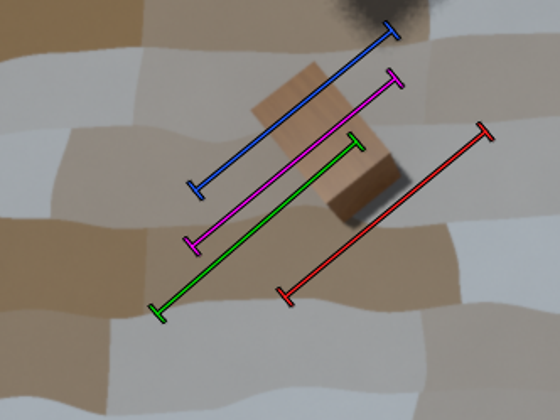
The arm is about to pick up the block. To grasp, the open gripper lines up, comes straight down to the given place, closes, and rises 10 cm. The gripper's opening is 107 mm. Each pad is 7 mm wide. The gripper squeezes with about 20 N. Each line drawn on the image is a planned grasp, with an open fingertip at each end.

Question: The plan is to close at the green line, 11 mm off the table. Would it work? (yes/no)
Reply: no
